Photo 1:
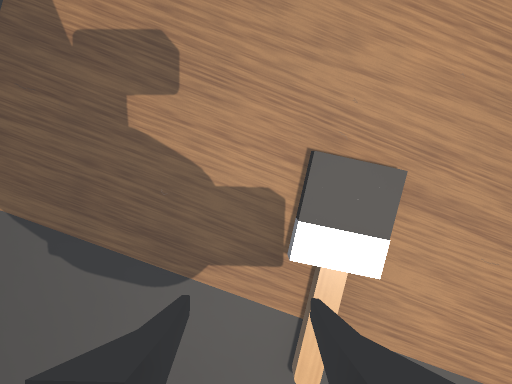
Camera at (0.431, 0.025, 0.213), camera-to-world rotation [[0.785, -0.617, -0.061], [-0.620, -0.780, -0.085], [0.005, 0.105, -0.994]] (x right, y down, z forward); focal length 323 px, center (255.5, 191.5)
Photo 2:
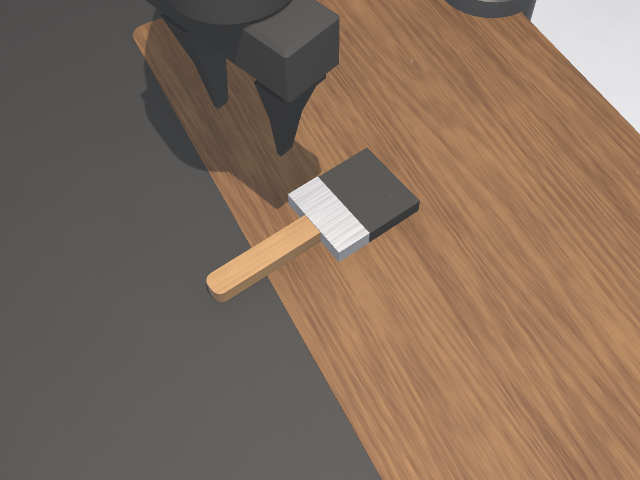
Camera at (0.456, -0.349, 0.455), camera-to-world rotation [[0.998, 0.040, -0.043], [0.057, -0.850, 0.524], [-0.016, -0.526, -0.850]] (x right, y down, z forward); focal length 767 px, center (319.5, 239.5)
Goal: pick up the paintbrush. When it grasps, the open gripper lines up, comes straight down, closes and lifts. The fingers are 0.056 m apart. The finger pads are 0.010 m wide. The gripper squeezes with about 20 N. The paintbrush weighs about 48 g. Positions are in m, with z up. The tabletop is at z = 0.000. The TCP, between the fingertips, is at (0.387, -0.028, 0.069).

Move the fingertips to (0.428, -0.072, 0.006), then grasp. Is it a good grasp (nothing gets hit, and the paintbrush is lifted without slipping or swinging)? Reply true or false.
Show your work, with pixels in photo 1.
Open fingertips: (298, 273) and (383, 275)
Their height above the table: 0.006 m
Way in: clear.
The fingers overlap it by 0.007 m from their tips.
Width at the pads: 0.041 m
Once gripped, the pads press on it about 10° from head-on.
Weight: about 48 g
Center of mass: (336, 251), 0.016 m horizontally from the middle of where it's gripped
The pads can hold that.
Answer: true

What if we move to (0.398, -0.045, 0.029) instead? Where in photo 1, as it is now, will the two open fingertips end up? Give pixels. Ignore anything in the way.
(236, 284) and (330, 286)

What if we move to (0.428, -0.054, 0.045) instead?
(288, 275) and (392, 278)

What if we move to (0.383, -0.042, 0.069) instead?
(202, 332) and (321, 335)

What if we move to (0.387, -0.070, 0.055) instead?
(247, 353) and (354, 355)

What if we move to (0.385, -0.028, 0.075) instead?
(184, 312) and (308, 315)

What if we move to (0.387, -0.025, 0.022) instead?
(202, 266) and (294, 268)

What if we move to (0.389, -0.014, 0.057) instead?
(179, 269) and (291, 272)

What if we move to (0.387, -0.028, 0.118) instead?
(159, 373) and (336, 377)
